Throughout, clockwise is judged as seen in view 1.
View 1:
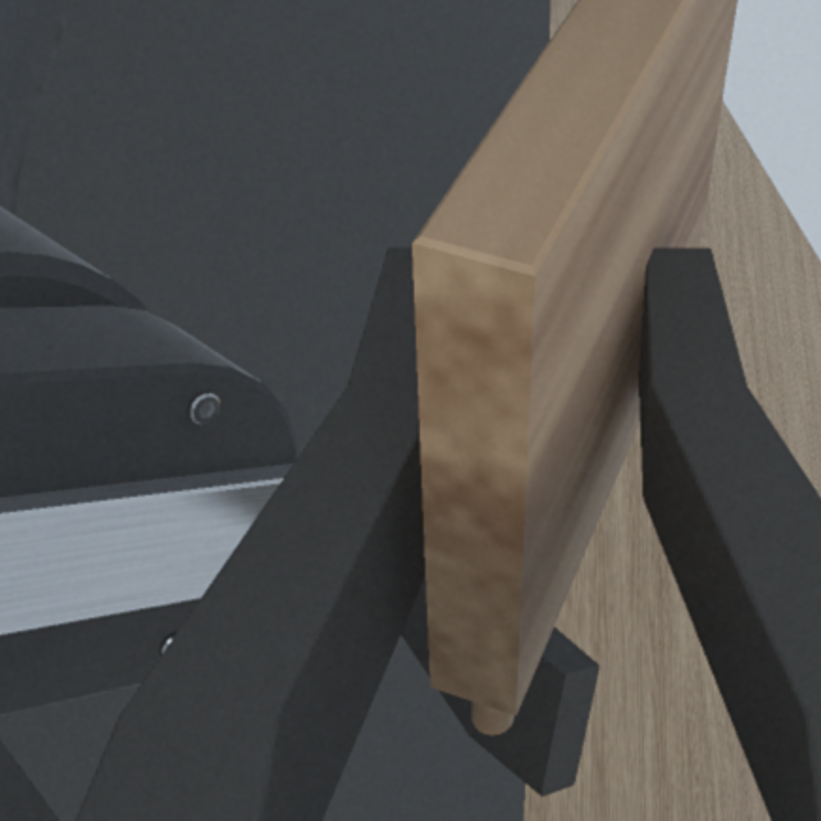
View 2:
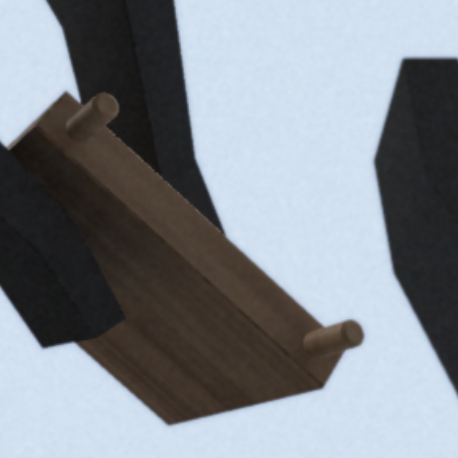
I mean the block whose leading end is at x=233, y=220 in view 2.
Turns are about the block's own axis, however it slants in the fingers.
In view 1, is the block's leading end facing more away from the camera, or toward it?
away
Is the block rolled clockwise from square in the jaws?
yes
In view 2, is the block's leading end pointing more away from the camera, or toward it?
toward
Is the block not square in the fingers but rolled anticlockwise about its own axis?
no
